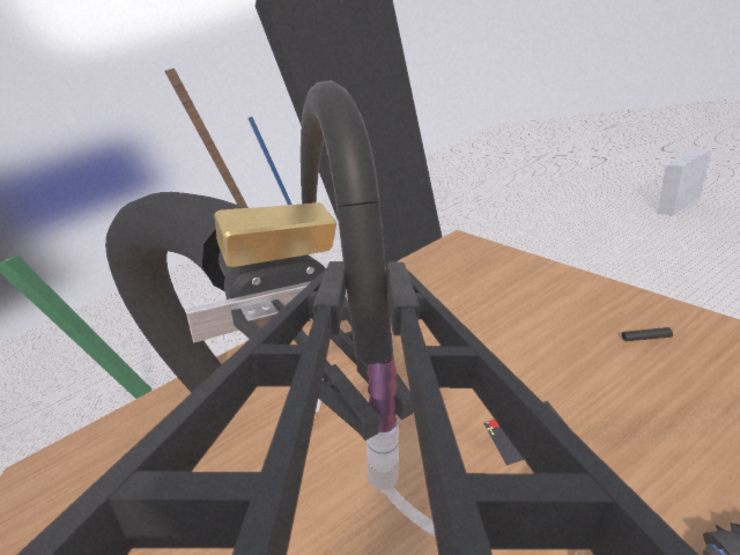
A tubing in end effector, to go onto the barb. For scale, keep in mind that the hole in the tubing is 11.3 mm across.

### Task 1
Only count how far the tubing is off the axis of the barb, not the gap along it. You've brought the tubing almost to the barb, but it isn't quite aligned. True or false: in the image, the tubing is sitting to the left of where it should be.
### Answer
True
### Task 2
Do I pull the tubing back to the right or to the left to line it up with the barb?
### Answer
right
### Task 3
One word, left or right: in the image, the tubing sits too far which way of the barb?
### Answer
left
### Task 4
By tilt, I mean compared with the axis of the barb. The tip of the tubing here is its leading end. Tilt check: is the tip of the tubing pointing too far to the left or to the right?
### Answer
right
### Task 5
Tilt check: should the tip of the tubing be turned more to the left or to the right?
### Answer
left
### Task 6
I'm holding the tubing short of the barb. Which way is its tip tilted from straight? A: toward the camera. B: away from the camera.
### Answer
A
